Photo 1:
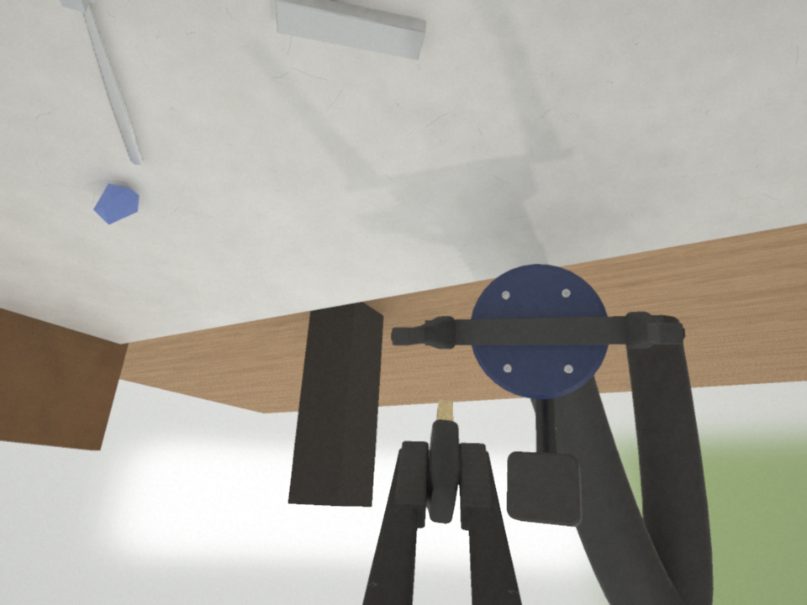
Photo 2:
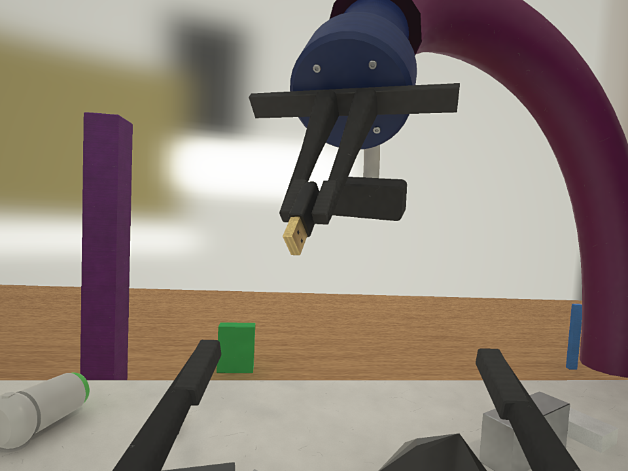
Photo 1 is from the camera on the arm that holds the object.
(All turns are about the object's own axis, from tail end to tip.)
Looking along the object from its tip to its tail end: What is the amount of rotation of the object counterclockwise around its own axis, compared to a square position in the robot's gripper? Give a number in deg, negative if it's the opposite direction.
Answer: 6

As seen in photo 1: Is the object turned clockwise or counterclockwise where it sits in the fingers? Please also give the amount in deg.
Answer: Clockwise, 6 deg
